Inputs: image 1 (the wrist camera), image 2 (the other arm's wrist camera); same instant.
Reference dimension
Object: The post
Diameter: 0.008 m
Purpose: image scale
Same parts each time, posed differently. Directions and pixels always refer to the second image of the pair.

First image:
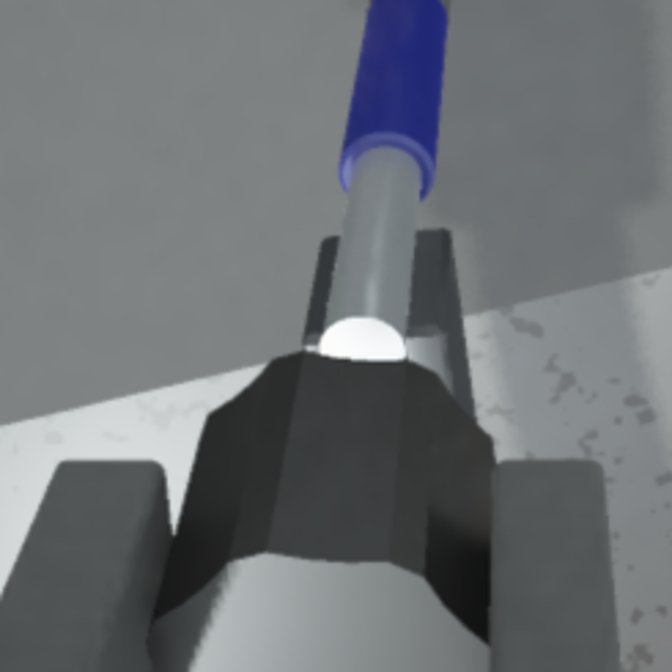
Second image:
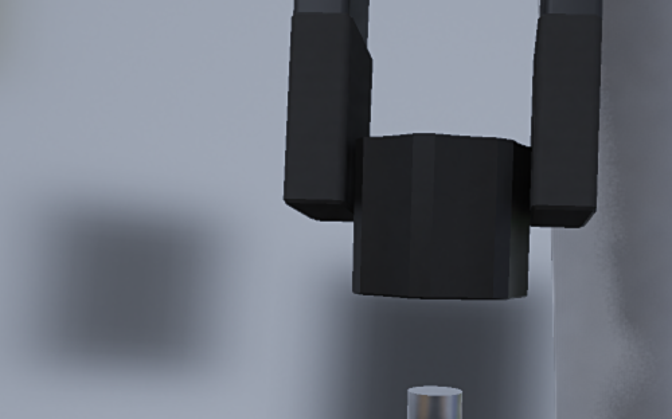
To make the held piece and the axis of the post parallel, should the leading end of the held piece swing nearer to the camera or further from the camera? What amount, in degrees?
0.0°
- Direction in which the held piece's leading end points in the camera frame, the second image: [-0.03, 1.00, 0.06]

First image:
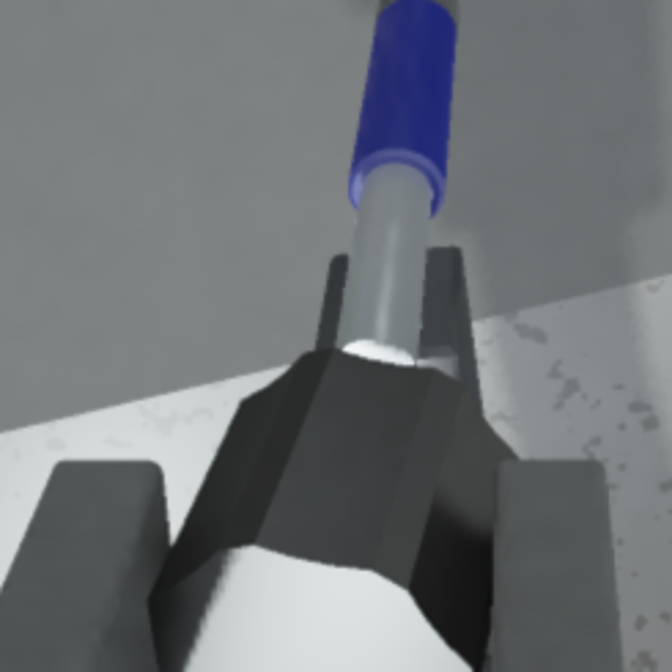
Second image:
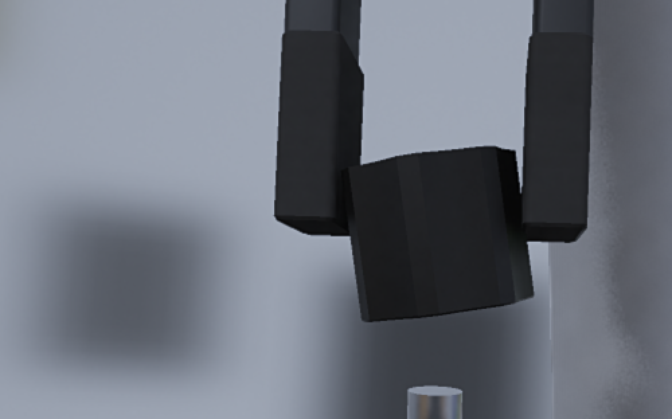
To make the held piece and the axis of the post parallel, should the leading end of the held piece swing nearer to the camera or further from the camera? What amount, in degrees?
Further, 0.7°
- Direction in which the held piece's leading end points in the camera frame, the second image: [0.13, 0.99, 0.04]

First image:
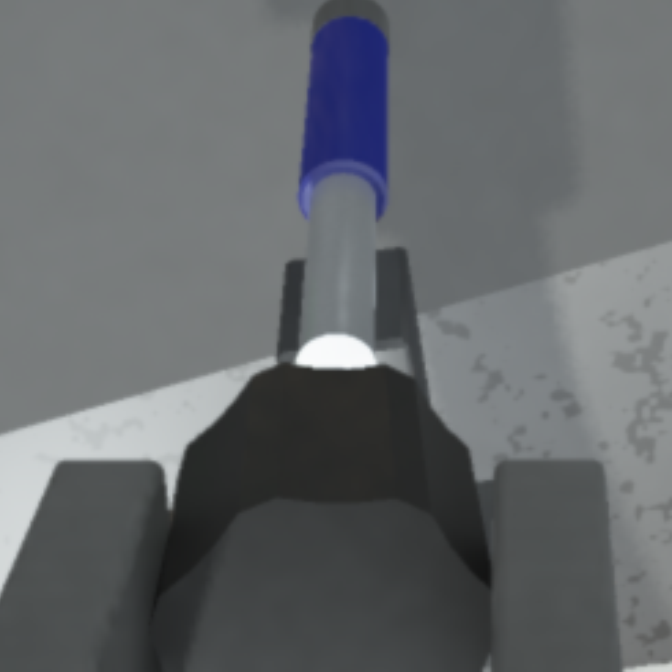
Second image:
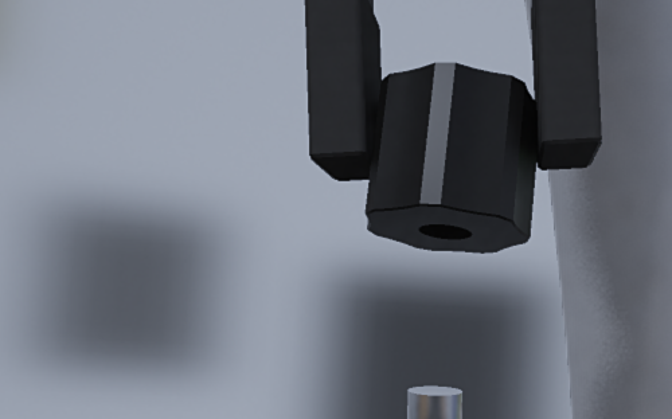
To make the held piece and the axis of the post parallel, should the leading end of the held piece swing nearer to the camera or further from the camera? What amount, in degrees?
Further, 14.4°
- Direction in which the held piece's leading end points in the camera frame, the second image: [-0.10, 0.98, -0.19]

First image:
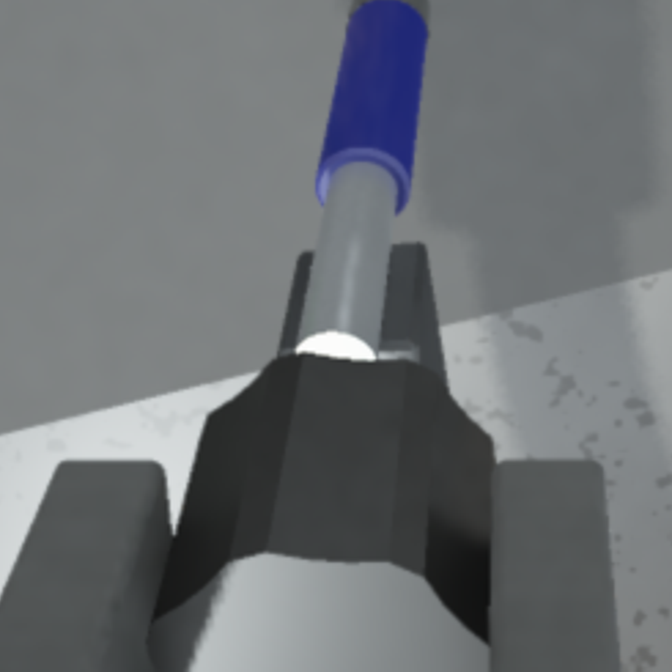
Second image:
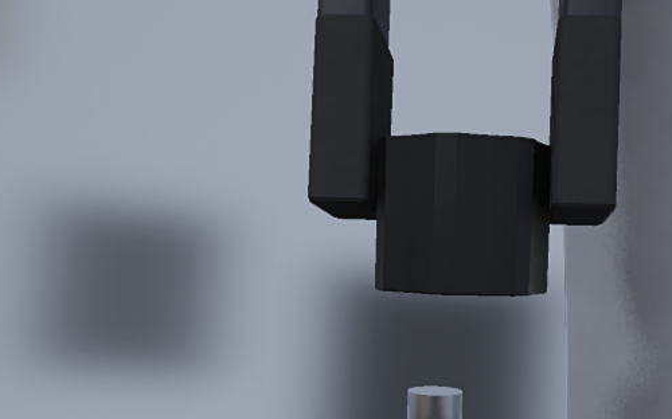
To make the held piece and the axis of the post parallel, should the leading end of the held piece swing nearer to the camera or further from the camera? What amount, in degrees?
0.0°
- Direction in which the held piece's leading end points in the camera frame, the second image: [-0.03, 1.00, 0.06]

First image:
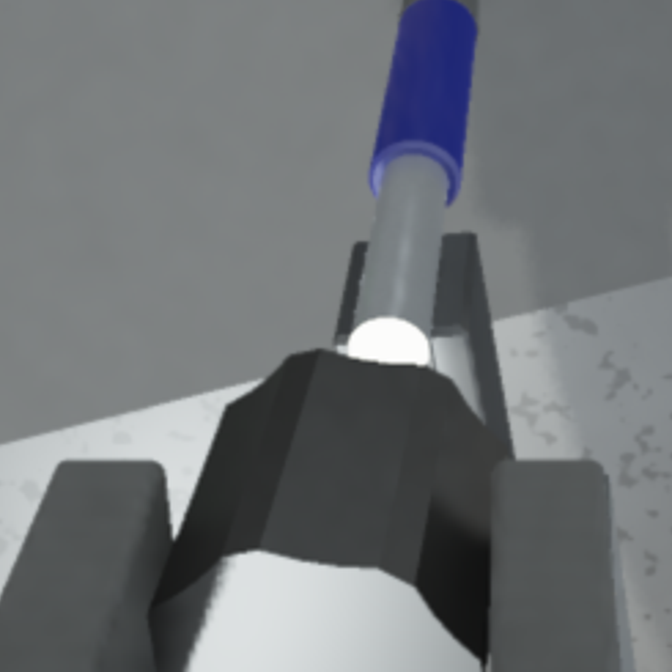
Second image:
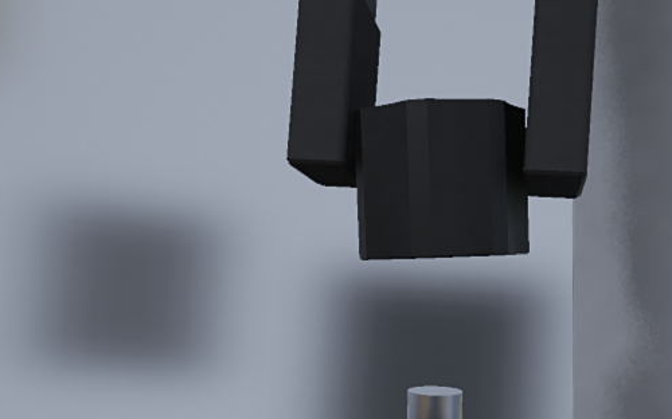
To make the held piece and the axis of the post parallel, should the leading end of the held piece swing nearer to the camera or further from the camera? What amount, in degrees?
Further, 0.1°
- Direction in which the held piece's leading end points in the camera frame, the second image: [0.04, 1.00, 0.05]

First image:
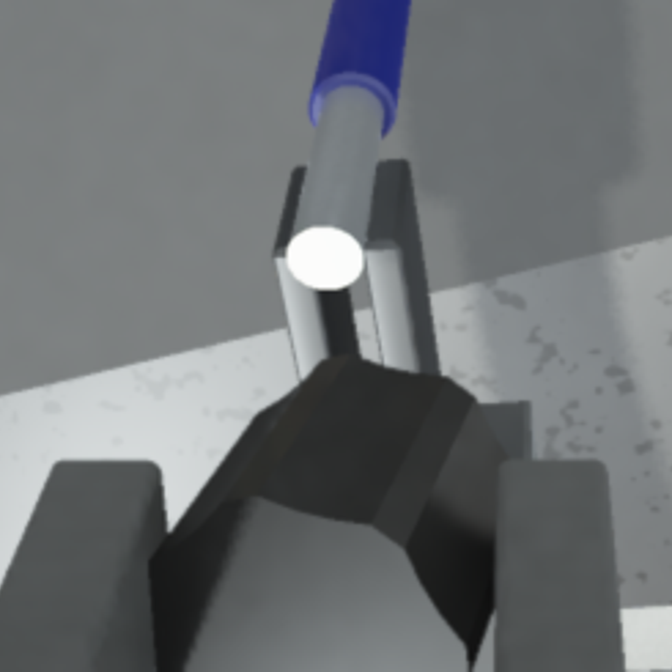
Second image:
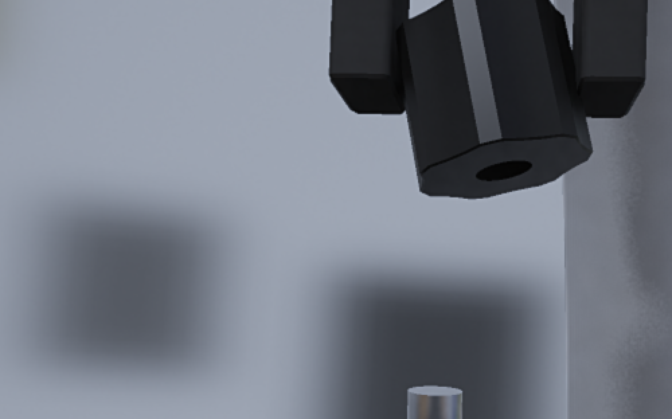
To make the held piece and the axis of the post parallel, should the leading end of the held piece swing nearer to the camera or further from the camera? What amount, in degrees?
Further, 12.8°
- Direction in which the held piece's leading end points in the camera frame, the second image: [0.17, 0.97, -0.17]
